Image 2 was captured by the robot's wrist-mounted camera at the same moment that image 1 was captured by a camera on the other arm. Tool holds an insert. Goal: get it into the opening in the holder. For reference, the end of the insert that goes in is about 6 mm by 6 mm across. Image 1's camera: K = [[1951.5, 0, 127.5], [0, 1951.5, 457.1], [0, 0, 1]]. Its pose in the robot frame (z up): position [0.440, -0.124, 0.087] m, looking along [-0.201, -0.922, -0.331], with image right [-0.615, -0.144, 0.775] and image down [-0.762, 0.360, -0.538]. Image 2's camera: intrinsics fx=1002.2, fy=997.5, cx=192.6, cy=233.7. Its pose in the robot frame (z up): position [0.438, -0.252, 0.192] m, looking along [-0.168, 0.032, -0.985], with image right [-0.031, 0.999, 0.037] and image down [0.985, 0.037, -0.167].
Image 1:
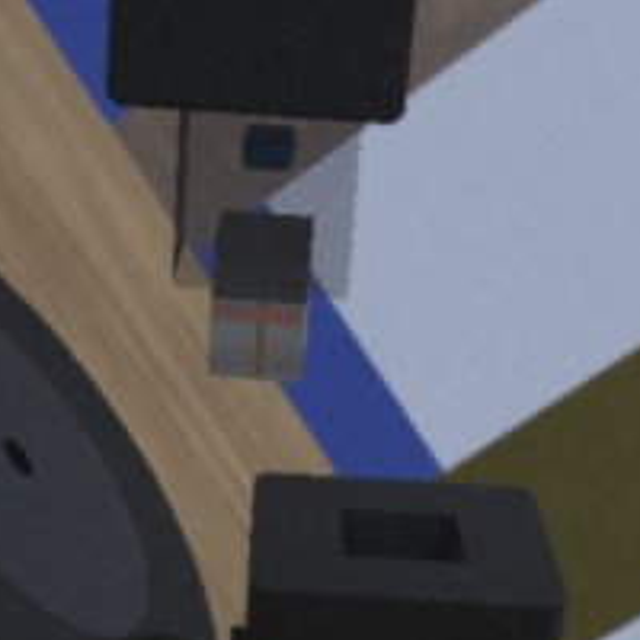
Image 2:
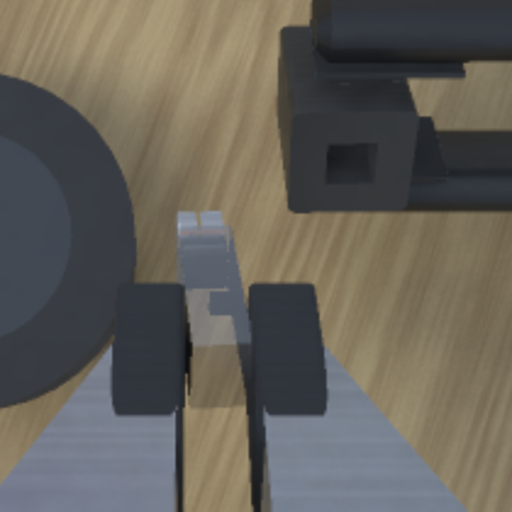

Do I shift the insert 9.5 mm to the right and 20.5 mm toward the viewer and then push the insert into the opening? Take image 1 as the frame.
Not yet. Swing the insert's back end 5° away from the viewer, pivoting on its tip. Roll it 3° anticlockwise, as seen from its back end. Then make that move, and push it straight in.
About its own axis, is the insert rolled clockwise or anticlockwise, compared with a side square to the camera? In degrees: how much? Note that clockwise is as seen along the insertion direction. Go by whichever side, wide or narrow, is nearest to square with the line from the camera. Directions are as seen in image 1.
Clockwise, 2°
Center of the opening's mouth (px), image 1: x=400, y=534
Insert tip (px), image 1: x=257, y=361
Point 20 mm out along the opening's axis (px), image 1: x=433, y=187
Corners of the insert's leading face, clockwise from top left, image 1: x=215, y=340, x=304, y=347, x=300, y=383, x=207, y=376
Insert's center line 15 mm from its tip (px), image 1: x=270, y=142
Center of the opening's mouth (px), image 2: x=351, y=164
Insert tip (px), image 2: x=198, y=228
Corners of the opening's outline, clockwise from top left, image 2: x=327, y=144, x=378, y=143, x=373, y=183, x=324, y=184
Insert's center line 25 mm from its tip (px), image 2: x=218, y=358
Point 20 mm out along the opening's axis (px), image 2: x=371, y=261
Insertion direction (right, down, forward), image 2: [0.00, -0.64, 0.77]
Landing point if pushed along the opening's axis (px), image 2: x=198, y=215
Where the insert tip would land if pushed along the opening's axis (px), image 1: x=254, y=400
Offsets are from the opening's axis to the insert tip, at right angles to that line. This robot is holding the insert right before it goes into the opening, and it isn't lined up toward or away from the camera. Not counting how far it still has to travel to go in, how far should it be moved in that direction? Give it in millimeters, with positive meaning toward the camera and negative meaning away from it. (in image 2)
+6.2 mm
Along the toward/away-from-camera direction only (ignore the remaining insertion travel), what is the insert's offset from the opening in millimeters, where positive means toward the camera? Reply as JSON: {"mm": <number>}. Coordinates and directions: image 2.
{"mm": -6.2}
